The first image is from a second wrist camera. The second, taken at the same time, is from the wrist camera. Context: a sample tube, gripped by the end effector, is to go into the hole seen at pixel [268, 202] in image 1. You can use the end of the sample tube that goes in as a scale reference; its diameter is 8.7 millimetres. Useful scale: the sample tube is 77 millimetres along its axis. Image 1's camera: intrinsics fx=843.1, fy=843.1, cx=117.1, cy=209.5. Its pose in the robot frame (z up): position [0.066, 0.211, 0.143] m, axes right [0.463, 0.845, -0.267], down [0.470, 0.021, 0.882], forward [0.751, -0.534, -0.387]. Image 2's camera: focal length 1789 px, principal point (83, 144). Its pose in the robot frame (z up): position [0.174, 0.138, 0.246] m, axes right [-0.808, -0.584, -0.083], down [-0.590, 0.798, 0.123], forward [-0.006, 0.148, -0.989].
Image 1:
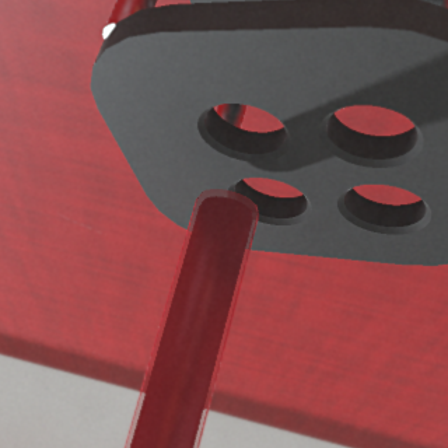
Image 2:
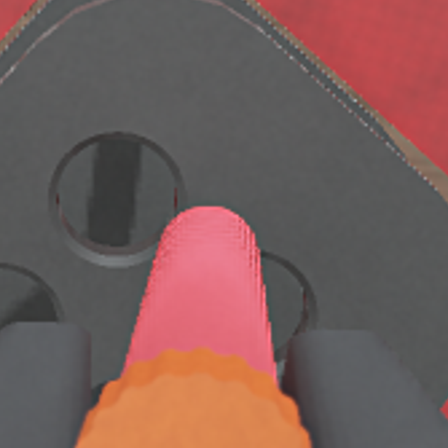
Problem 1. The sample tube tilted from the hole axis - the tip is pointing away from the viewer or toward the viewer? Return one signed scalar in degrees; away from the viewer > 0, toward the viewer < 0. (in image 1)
-7
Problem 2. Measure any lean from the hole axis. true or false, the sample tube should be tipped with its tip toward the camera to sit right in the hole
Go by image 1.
false
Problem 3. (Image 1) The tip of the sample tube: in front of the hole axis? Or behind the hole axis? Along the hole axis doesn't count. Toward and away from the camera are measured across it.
In front
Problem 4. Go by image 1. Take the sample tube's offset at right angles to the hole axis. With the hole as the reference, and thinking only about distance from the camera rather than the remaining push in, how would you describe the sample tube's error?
Closer to the camera than the target
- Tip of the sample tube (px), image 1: (228, 202)
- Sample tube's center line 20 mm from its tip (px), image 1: (190, 342)
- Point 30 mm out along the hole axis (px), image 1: (217, 396)
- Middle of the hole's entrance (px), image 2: (117, 200)
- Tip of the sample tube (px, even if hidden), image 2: (208, 255)
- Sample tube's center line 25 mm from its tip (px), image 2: (204, 302)
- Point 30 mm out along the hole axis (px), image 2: (120, 289)
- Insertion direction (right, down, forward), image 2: [0.01, -0.19, 0.98]
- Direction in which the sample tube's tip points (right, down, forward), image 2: [0.08, -0.08, 0.99]
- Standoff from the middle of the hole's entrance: 5.7 mm
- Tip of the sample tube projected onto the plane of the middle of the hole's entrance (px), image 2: (204, 239)
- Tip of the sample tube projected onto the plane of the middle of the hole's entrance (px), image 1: (238, 168)
